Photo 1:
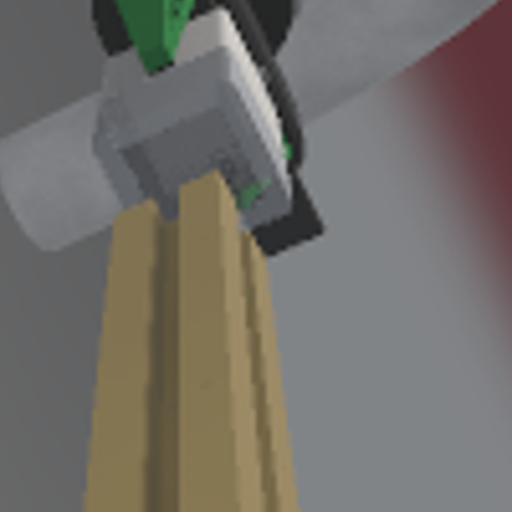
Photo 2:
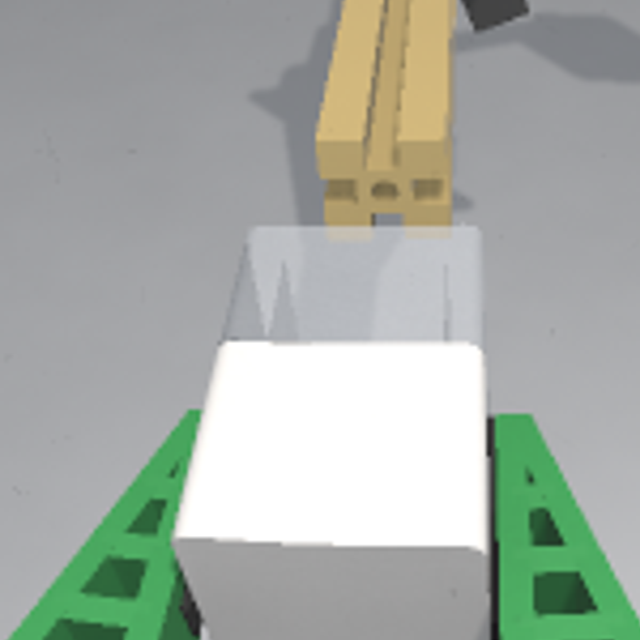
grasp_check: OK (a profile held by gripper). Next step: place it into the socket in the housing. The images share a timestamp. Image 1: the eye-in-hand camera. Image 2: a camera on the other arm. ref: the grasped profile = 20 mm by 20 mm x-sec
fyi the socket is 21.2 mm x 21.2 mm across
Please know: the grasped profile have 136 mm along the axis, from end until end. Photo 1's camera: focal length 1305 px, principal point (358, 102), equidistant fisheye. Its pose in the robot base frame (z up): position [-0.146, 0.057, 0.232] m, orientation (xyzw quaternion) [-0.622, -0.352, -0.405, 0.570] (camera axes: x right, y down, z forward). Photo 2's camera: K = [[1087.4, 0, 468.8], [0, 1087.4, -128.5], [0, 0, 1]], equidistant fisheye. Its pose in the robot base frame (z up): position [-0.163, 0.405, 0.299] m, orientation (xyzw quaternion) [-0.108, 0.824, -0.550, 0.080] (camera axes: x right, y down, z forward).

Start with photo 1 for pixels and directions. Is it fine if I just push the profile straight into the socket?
Yes. It's lined up and straight, so slide it straight in.
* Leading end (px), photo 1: (191, 239)
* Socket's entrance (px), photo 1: (193, 175)
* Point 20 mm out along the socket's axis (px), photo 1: (193, 219)
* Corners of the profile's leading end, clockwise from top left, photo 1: (114, 214), (218, 169), (266, 262), (165, 305)
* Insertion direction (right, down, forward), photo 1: [-0.12, -0.35, 0.93]
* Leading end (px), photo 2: (384, 192)
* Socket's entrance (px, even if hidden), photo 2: (371, 310)
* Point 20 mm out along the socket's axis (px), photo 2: (381, 219)
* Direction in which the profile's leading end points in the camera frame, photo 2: [0.00, 0.36, -0.93]
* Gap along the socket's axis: 27.3 mm
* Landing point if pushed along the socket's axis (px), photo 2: (372, 313)
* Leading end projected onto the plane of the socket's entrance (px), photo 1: (190, 176)
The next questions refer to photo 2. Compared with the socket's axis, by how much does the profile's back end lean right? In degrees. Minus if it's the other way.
0
